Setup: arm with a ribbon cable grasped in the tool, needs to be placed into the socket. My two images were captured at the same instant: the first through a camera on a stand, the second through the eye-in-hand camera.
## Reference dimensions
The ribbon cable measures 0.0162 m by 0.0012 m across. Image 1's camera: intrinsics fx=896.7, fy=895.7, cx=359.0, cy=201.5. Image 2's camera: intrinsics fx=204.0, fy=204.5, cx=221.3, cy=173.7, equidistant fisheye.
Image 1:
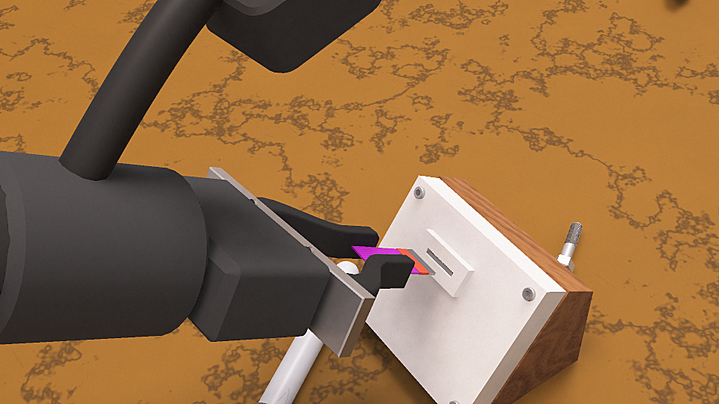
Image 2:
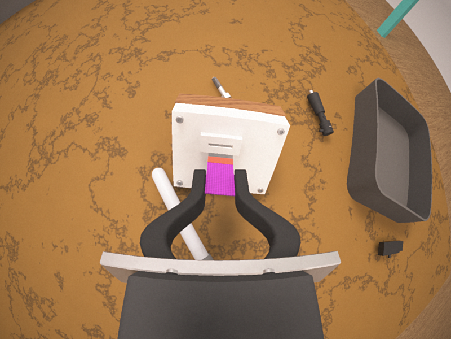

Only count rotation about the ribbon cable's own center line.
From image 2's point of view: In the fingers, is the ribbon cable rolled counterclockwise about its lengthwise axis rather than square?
no

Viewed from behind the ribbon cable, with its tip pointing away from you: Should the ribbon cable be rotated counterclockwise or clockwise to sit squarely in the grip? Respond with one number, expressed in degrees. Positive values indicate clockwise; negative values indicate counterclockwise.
-7

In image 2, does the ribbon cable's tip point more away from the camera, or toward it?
away

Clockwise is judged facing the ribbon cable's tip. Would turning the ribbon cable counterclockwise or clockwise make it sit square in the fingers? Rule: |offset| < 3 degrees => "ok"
clockwise

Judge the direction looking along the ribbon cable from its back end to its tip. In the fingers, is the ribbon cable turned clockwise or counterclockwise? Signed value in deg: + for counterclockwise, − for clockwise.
-7
